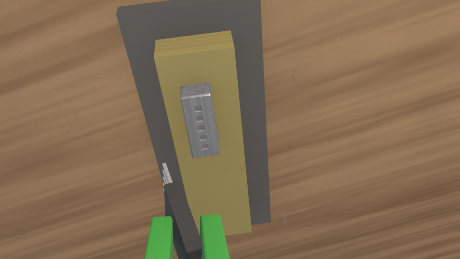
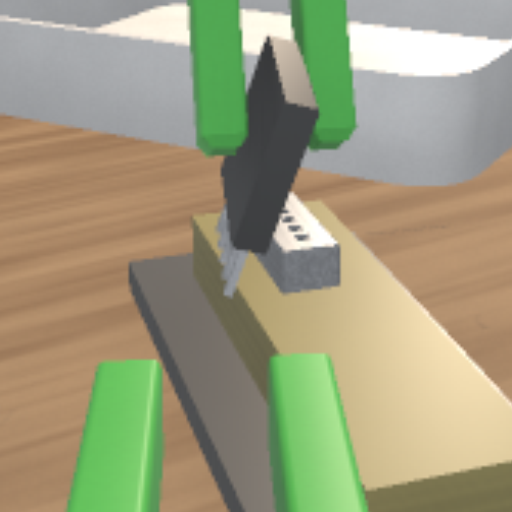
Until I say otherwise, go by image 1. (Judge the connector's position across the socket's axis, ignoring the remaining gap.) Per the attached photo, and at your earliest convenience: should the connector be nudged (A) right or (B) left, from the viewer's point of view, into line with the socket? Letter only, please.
A

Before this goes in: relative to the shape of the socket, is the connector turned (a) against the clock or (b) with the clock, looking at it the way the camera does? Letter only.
b

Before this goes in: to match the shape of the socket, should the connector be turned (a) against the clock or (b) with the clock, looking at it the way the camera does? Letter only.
a

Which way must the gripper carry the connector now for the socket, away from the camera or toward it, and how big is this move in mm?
Toward the camera, 17.4 mm.

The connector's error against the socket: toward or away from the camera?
Away

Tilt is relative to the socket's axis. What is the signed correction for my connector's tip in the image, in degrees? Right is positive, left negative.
17°

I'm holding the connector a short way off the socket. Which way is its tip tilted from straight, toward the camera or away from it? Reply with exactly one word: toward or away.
toward

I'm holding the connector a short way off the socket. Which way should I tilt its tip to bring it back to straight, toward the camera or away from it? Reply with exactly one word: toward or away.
away

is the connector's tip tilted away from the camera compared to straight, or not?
no
